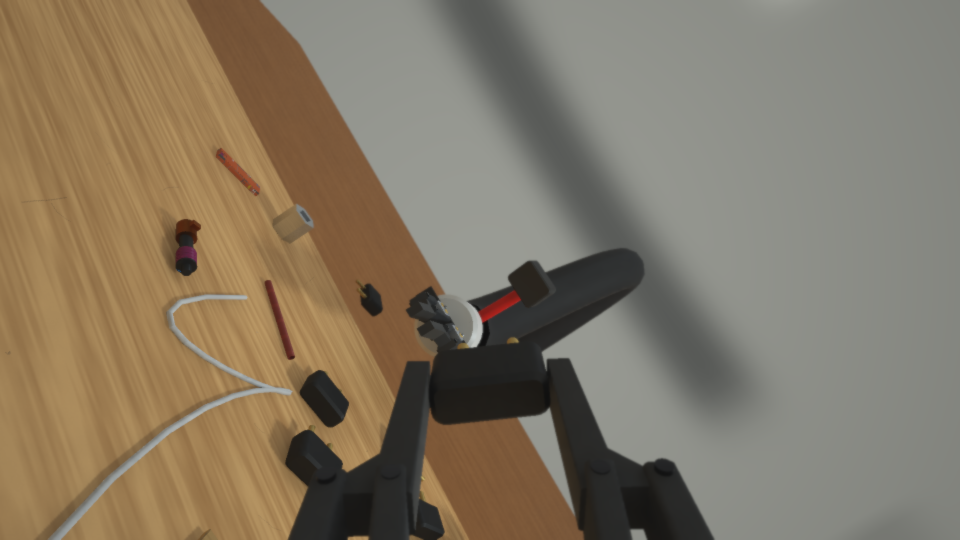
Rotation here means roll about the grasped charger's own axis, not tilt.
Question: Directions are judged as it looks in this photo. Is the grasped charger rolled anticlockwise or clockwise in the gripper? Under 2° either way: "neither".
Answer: Anticlockwise
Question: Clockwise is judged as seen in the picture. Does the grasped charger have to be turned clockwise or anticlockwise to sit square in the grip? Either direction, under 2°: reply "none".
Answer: Clockwise
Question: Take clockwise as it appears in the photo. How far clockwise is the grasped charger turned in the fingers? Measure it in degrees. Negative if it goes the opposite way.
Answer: -6
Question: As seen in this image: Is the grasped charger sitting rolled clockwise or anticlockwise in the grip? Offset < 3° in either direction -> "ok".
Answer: Anticlockwise
